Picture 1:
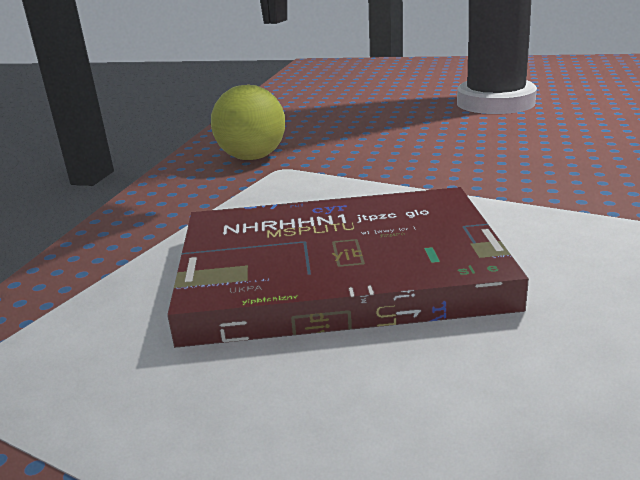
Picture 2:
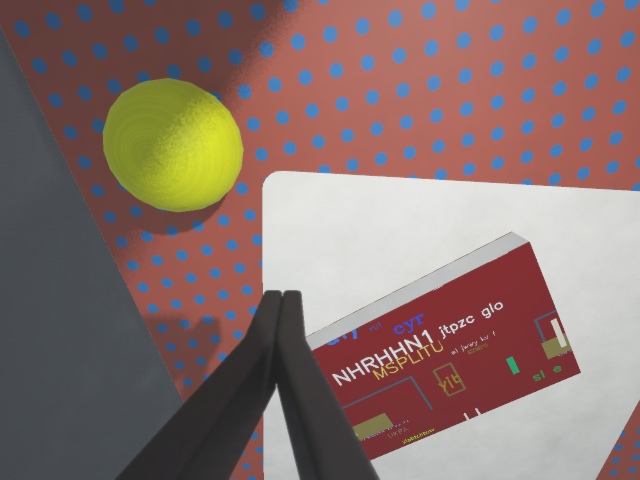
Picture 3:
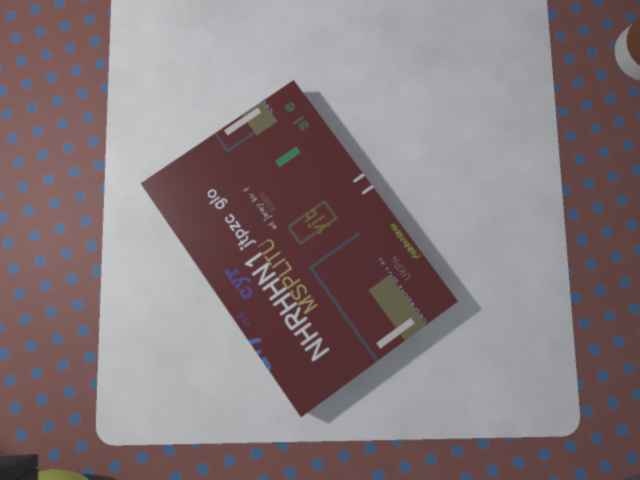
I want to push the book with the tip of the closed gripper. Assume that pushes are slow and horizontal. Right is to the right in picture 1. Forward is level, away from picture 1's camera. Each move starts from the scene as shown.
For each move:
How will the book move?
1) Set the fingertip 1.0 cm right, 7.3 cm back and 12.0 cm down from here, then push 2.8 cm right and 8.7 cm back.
It slides along with almost no turn.
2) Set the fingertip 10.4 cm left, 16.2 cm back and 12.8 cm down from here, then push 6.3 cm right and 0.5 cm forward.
It slides along with almost no turn.
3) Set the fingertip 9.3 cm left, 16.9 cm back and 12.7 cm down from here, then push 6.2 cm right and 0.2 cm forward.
It slides along with almost no turn.
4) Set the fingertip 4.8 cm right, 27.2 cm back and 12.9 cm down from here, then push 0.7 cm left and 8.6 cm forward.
It slides along with almost no turn.
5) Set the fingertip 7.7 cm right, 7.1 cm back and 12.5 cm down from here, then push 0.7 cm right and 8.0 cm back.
It slides, and turns clockwise by about 25° (seen from above).
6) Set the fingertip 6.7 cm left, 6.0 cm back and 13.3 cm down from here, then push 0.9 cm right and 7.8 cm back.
It slides, and turns counterclockwise by about 15° (seen from above).
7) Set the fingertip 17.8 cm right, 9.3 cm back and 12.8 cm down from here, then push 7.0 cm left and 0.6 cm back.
It slides, and turns counterclockwise by about 10° (seen from above).
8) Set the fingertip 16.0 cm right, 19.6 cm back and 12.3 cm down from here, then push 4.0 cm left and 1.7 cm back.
It slides, and turns clockwise by about 10° (seen from above).
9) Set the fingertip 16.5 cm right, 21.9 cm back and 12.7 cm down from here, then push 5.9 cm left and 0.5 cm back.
It slides, and turns clockwise by about 15° (seen from above).
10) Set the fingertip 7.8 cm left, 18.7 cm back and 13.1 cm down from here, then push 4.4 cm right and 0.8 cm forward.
It slides along with almost no turn.
